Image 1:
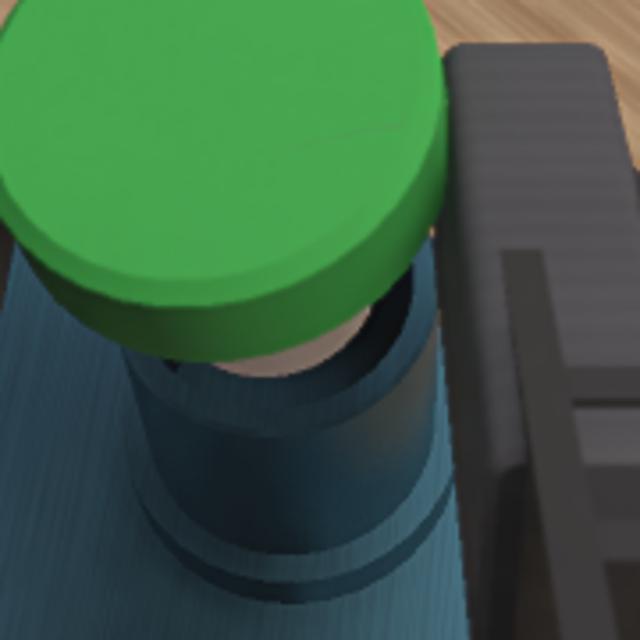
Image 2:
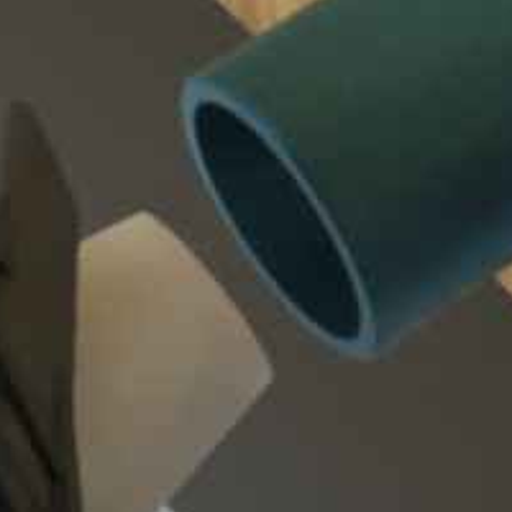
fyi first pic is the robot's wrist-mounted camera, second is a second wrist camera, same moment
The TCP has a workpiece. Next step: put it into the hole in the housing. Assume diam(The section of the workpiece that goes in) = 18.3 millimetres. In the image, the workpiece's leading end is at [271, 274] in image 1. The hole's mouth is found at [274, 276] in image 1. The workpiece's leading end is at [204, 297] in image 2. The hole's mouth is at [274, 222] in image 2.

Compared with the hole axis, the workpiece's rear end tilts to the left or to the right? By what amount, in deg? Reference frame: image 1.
Left, 6°
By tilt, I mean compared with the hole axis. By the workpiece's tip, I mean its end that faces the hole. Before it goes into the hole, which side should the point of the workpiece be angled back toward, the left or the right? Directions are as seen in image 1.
It should be angled back toward the left.
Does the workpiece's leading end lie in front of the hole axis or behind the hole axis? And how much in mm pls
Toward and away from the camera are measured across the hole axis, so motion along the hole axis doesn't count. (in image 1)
In front, 3.5 mm
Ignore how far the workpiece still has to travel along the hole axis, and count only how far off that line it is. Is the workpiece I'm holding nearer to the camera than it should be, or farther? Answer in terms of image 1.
It's nearer than it should be.
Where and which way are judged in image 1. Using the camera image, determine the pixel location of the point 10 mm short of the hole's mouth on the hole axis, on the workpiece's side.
[265, 208]
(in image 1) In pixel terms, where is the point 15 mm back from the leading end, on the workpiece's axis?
[231, 162]
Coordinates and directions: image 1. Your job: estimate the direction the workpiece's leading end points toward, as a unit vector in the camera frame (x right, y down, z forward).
[0.14, 0.54, 0.83]
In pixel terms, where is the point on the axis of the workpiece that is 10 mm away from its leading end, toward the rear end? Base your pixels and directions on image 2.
[82, 392]
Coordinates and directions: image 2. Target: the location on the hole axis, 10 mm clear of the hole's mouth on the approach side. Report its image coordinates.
[152, 301]
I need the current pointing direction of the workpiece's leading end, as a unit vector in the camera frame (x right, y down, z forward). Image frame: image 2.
[0.78, -0.61, 0.14]
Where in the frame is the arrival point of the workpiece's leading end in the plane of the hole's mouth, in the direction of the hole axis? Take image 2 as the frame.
[298, 235]
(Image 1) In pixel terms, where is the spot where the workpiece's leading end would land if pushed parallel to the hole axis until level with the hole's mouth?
[277, 324]
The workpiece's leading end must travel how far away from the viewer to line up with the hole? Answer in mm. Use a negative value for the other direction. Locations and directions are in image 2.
3.1
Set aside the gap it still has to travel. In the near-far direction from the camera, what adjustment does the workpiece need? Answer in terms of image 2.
Move it farther from the camera.
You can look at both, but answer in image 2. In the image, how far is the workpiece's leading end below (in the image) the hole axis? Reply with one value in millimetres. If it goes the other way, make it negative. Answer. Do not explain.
1.6
